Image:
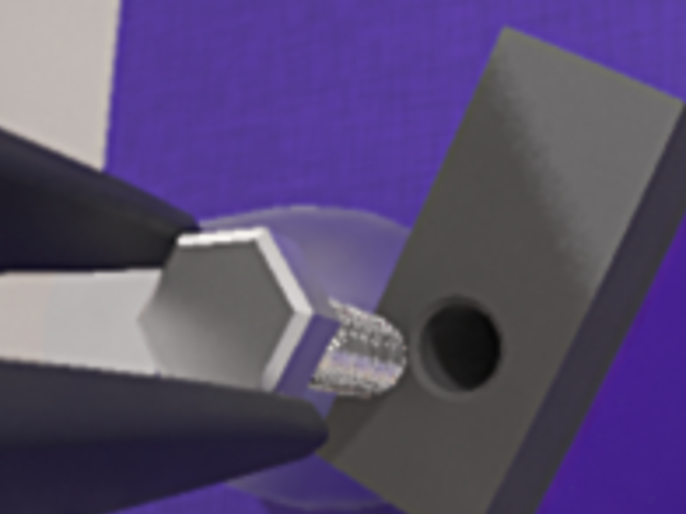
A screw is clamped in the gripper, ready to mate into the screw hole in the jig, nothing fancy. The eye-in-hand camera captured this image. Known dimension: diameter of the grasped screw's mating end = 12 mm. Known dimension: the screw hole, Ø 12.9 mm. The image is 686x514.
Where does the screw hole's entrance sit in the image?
[456, 348]
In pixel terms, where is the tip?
[368, 356]
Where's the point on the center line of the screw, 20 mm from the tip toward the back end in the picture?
[315, 342]
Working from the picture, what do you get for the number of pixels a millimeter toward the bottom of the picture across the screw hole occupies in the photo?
7.0
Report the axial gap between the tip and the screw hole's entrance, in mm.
3.3 mm
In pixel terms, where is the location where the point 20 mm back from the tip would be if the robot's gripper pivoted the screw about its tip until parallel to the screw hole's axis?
[297, 357]
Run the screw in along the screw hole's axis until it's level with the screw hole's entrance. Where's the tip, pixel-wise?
[378, 356]
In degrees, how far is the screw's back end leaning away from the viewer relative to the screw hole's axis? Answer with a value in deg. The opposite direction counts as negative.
-7.4
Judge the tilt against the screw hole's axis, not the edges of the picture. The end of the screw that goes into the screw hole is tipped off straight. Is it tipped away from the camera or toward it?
away
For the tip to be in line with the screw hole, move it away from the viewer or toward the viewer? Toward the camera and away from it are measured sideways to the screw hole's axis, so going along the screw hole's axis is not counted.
Toward
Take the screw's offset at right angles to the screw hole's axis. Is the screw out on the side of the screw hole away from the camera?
Yes
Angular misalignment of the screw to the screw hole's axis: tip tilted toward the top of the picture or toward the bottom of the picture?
Down
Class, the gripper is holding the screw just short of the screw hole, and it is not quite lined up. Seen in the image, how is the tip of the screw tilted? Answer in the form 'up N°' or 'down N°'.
down 5.5°
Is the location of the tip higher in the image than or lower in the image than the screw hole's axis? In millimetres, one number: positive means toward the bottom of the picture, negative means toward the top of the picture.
1.1
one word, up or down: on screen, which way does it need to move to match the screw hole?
up
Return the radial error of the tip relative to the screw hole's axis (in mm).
12.5 mm
